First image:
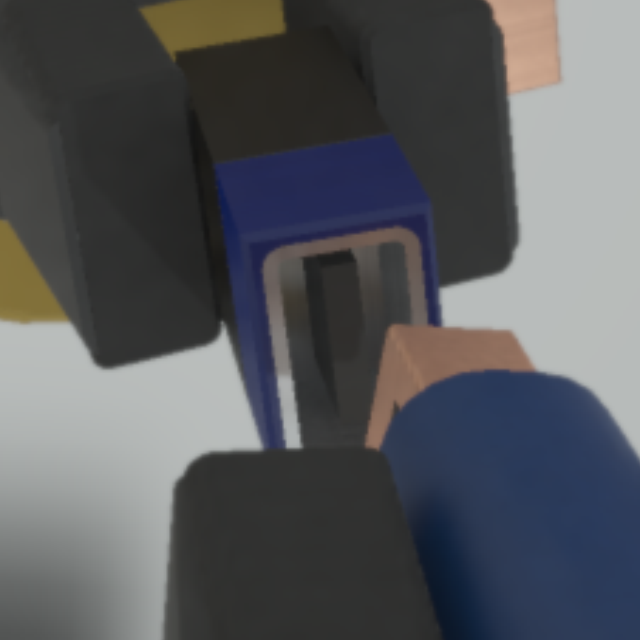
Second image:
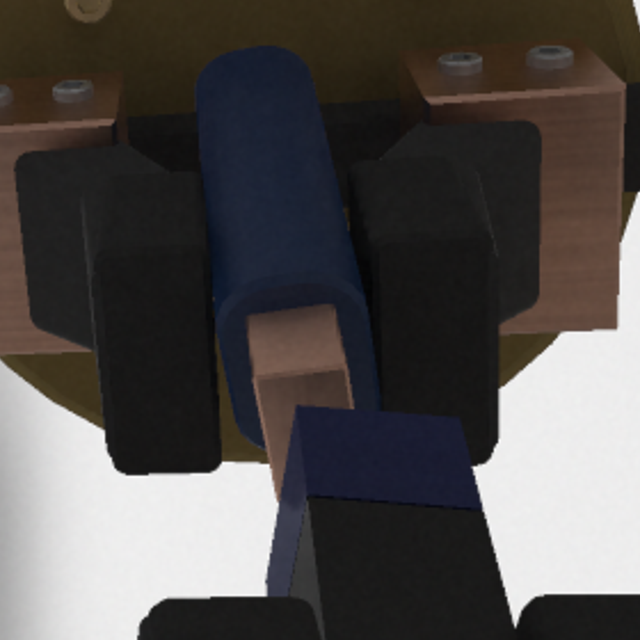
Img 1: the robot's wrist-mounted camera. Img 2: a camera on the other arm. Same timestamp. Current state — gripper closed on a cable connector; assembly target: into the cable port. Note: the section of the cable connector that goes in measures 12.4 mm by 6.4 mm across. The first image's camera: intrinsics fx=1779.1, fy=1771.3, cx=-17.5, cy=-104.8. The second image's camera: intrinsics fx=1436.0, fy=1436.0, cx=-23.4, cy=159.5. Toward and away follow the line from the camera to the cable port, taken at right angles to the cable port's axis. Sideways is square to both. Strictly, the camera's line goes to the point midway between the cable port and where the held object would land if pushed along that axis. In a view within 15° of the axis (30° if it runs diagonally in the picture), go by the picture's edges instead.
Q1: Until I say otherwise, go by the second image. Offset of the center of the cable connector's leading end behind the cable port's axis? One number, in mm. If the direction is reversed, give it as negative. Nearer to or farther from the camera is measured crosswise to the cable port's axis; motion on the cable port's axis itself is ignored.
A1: 0
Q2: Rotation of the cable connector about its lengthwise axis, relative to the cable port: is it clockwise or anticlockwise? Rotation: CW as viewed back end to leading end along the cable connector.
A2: clockwise
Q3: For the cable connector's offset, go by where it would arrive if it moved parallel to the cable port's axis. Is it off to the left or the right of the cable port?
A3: left
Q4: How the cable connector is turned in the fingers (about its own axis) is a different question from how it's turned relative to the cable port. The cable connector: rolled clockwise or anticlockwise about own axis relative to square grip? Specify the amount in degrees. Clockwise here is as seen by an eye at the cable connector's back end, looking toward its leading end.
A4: 6° clockwise
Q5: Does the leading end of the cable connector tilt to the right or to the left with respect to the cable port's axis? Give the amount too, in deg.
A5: 1° right
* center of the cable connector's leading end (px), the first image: (429, 431)
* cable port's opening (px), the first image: (352, 352)
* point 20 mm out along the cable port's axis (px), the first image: (464, 619)
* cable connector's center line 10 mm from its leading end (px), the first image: (496, 567)
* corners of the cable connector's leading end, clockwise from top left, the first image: (386, 321), (514, 327), (469, 536), (346, 532)
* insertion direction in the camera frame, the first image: [-0.04, -0.32, 0.95]
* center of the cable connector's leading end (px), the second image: (311, 439)
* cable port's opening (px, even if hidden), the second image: (356, 498)
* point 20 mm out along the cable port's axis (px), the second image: (325, 310)
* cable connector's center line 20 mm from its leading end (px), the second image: (283, 269)
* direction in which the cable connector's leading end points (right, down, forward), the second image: [-0.08, 0.53, -0.84]
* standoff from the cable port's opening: 6 mm
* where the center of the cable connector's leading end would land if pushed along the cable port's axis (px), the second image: (320, 505)
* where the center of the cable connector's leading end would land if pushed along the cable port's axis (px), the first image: (395, 359)
